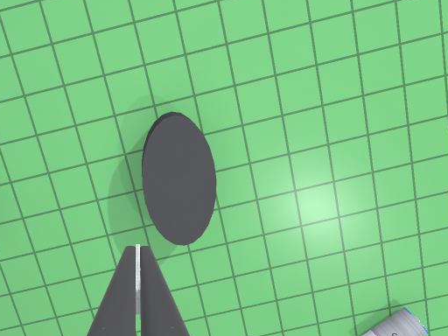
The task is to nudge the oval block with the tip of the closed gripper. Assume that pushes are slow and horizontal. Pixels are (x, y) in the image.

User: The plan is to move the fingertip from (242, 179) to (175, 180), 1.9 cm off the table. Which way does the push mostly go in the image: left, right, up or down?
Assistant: left

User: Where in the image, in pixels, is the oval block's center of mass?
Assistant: (177, 178)

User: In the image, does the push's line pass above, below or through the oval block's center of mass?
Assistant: Through it

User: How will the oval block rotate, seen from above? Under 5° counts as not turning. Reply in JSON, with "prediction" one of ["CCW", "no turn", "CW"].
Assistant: {"prediction": "no turn"}
